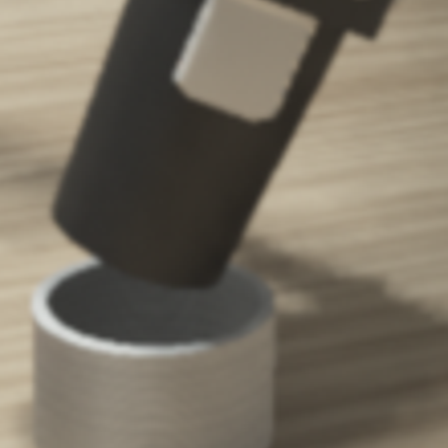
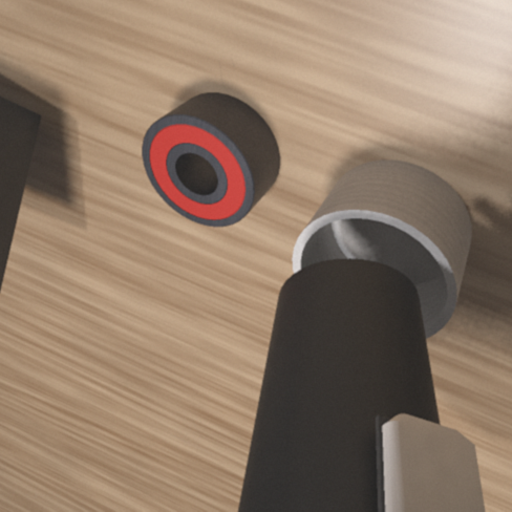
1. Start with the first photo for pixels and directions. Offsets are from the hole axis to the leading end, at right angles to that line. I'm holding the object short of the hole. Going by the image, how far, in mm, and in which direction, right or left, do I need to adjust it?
3.0 mm, right
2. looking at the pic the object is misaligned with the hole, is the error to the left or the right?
to the left
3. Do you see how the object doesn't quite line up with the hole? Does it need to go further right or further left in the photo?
It needs to go further right.
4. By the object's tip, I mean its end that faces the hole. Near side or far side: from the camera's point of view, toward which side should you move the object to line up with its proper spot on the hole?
Near side
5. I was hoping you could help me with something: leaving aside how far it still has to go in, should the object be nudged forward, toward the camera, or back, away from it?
forward
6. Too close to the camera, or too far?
Too far.
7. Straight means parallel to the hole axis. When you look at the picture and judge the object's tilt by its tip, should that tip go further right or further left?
The tip should go further right.
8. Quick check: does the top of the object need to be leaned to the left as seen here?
Yes.
